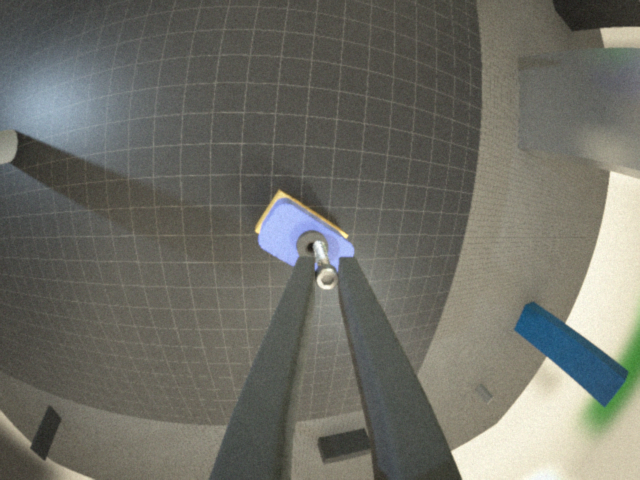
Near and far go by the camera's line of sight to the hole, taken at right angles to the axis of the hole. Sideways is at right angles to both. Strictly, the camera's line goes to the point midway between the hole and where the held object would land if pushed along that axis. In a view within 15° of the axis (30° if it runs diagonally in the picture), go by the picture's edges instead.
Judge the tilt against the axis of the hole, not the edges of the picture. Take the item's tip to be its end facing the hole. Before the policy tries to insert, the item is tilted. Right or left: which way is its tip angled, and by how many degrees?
Right, 5 degrees

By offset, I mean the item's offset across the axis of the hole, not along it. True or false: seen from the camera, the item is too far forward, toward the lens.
True

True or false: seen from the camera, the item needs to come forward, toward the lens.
False
